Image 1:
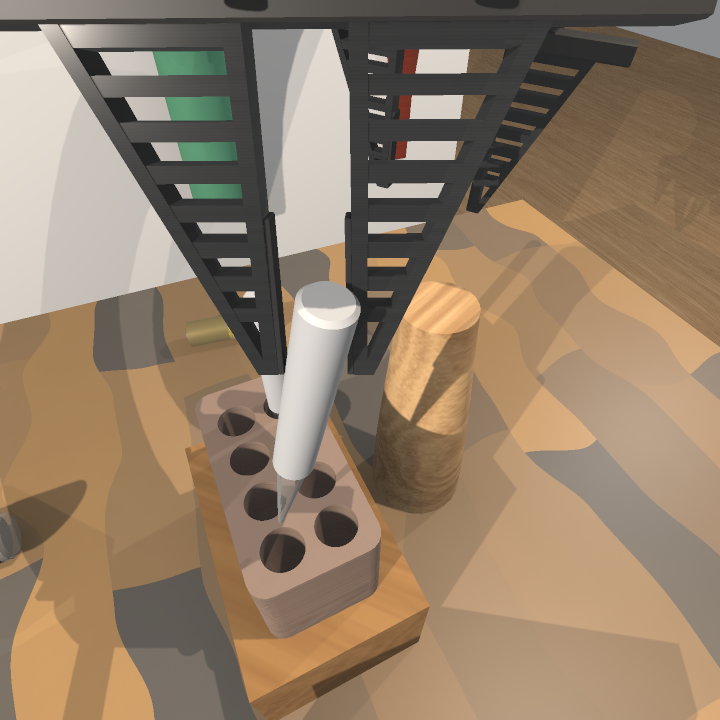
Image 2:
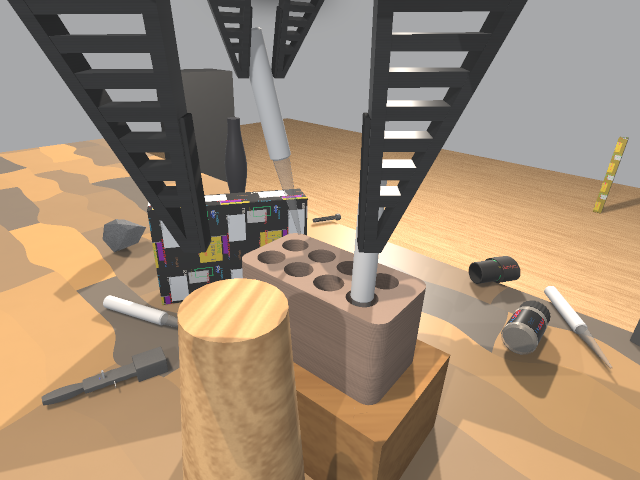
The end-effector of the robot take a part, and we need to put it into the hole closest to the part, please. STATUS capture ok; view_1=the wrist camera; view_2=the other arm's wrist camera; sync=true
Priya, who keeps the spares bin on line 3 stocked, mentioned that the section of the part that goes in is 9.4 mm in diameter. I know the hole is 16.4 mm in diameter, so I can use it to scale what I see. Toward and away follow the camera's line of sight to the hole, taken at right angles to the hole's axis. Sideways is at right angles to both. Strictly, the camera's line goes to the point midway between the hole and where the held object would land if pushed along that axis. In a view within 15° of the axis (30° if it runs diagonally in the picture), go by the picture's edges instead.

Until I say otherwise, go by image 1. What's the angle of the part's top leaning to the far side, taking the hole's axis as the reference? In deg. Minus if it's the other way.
-9.6
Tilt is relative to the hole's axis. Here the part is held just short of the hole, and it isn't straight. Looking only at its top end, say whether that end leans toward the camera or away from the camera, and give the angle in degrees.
Toward the camera, 9.6°
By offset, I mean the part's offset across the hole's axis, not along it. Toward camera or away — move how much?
5.6 mm toward the camera.
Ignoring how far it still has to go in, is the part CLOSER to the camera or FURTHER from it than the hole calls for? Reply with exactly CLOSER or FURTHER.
FURTHER
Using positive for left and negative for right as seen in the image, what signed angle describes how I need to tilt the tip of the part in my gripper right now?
-9.3°
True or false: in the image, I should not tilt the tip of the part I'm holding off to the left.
True
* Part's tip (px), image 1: (280, 520)
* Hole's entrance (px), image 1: (282, 549)
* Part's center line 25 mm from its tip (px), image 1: (286, 493)
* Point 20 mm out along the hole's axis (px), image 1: (274, 525)
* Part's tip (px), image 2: (299, 234)
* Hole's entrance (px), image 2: (295, 245)
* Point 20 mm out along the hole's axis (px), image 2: (295, 215)
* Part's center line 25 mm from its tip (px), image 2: (290, 195)
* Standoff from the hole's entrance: 10.1 mm
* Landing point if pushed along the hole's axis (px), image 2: (299, 249)
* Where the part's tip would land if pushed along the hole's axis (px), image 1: (284, 532)
